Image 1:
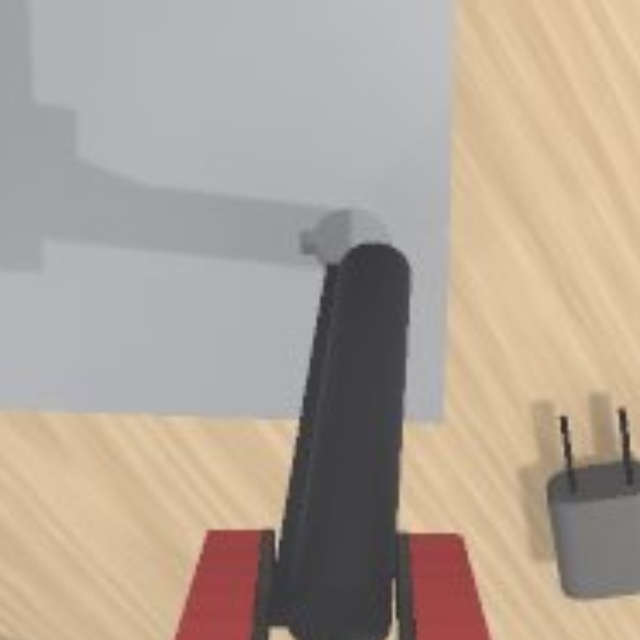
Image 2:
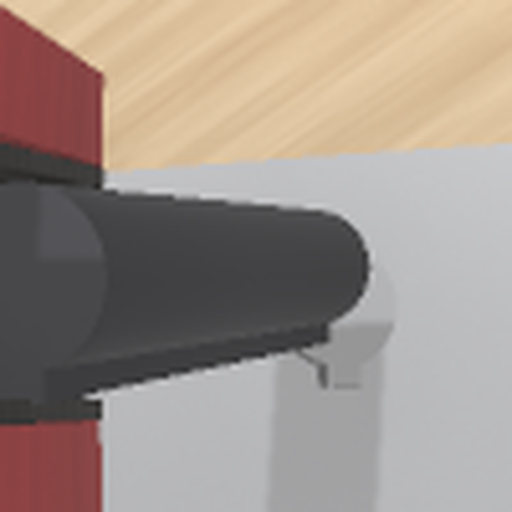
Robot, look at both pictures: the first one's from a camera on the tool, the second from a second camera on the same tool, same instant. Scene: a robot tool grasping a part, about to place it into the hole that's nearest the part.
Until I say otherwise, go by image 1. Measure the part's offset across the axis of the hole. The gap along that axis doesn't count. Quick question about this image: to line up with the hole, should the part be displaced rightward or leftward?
It should be displaced leftward.
